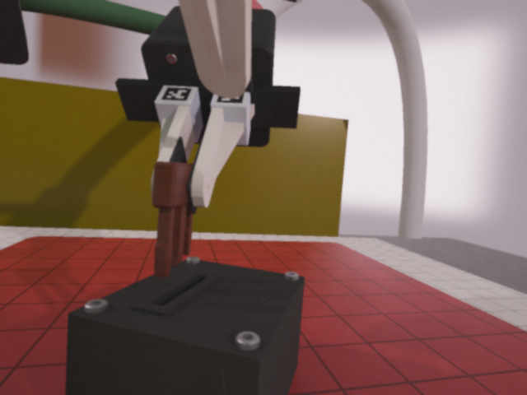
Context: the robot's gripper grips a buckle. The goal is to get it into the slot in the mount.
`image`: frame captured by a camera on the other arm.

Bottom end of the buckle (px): [174, 263]
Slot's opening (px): [182, 287]
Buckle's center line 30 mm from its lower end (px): [179, 187]
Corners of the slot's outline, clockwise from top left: [148, 303], [198, 274], [209, 276], [162, 306]
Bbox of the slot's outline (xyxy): [148, 274, 209, 306]
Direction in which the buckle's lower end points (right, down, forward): [-0.10, 0.99, 0.09]
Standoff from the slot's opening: 9 mm
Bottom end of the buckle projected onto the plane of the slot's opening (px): [172, 286]
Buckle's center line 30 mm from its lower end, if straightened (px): [178, 186]
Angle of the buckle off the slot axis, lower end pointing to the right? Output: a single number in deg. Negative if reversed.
-1
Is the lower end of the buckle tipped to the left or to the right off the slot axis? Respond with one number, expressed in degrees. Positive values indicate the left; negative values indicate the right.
1
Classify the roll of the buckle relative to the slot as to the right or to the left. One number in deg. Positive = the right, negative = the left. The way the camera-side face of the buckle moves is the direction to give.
15
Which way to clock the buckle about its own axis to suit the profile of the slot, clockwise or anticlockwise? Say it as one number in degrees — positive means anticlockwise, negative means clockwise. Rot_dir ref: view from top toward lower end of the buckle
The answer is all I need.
-15
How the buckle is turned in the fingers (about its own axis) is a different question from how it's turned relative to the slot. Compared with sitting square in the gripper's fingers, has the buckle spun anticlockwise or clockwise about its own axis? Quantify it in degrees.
0°
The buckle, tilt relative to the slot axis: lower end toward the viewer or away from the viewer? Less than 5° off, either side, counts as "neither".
neither
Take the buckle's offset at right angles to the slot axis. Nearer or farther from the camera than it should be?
farther
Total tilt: 2°
